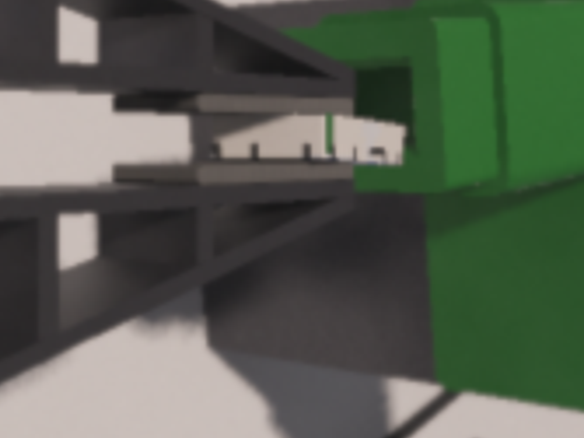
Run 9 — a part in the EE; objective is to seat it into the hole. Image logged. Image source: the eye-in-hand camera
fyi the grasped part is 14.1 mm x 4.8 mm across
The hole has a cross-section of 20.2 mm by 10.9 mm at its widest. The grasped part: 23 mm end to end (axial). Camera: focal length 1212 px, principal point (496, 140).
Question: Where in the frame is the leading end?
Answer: (353, 145)
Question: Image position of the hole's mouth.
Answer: (353, 107)
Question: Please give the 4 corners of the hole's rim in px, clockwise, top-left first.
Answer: (300, 71), (404, 66), (409, 147), (305, 146)
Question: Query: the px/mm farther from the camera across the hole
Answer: 5.1
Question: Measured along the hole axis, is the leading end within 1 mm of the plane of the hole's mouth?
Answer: no
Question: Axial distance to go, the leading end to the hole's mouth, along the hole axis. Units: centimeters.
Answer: 0.94 cm
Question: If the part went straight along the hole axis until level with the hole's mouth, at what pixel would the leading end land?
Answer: (401, 138)
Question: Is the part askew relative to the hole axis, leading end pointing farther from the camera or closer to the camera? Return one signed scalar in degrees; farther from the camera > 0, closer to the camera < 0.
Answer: 21
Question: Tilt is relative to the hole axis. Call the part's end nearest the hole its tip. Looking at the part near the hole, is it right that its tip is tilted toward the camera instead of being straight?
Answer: No
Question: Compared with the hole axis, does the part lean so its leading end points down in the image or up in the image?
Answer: down
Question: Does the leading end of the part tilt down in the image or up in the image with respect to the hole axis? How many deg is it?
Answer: down, 7°
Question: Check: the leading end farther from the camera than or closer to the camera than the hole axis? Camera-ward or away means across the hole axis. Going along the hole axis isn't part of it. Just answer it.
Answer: closer
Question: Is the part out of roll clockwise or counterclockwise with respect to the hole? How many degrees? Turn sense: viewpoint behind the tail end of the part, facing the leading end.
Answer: 0°
